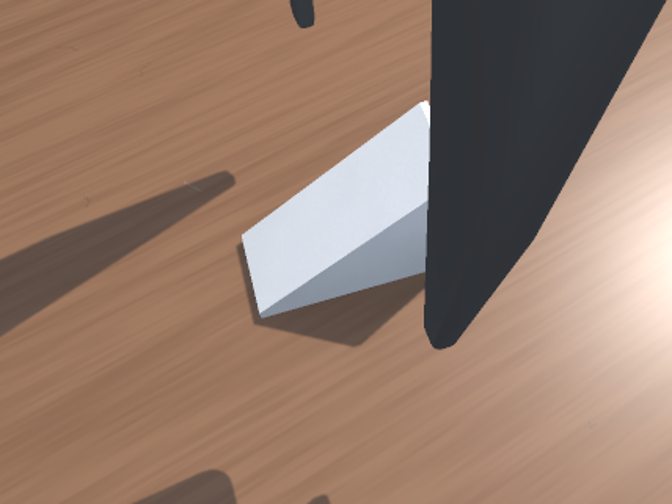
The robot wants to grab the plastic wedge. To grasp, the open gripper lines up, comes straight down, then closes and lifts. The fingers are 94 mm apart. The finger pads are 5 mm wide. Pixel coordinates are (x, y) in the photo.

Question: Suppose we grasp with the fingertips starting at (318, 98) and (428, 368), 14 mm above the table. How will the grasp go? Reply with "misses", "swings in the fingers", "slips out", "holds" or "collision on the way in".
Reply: holds
